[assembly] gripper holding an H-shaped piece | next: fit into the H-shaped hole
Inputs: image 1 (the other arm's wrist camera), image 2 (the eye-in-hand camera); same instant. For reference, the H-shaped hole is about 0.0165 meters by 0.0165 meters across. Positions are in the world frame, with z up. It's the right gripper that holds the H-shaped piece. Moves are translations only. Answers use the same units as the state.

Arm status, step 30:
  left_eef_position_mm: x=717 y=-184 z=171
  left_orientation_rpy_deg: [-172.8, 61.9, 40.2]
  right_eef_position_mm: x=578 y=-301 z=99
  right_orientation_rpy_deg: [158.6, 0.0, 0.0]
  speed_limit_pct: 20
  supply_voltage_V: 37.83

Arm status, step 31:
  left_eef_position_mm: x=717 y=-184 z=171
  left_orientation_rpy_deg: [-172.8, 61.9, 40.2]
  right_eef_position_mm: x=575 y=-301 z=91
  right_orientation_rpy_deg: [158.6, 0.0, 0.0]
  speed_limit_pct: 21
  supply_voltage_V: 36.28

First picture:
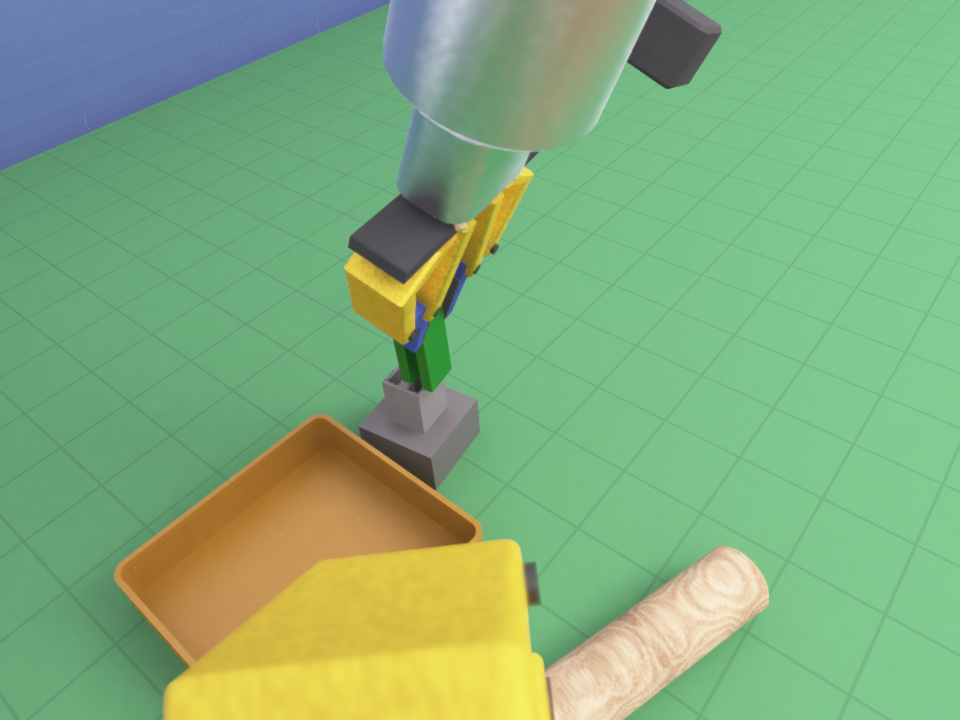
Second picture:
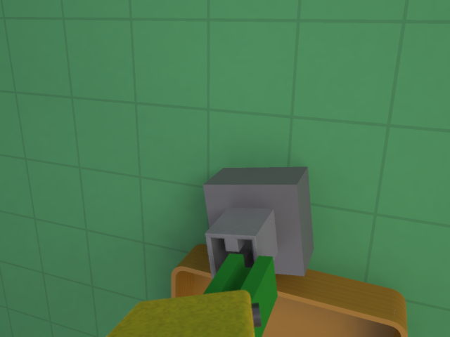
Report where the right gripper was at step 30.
x=578 y=-301 z=99
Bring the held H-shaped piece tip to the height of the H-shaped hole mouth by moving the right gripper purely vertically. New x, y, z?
x=575 y=-301 z=85
